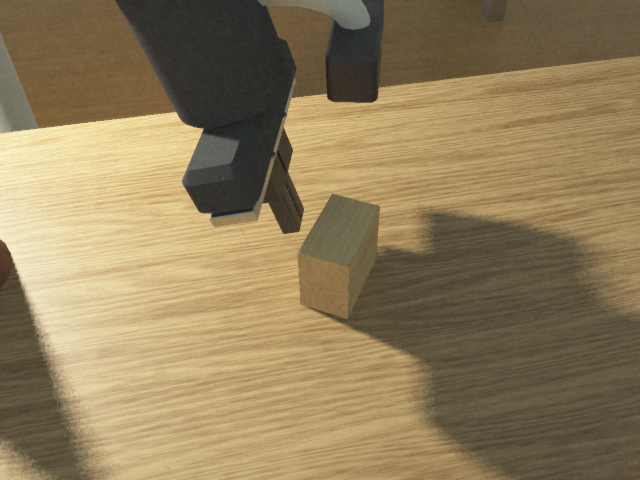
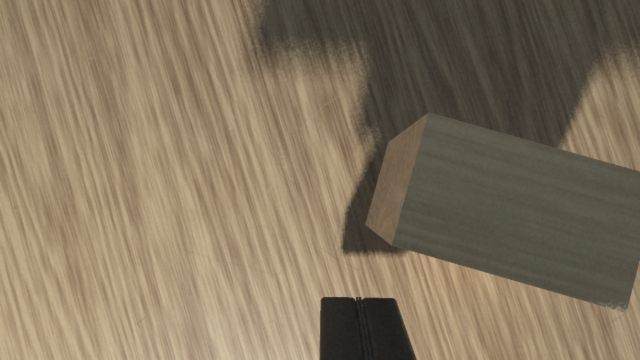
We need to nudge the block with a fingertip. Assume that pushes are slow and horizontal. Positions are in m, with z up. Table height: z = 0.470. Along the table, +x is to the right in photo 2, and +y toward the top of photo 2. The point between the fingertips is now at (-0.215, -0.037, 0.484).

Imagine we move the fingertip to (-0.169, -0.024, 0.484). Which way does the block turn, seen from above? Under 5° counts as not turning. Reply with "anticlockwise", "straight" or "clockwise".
anticlockwise

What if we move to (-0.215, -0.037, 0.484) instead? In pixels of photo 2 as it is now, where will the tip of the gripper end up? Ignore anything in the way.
(357, 315)

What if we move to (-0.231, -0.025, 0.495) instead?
(298, 281)

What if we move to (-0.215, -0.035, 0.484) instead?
(357, 306)

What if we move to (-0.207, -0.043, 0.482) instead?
(387, 333)
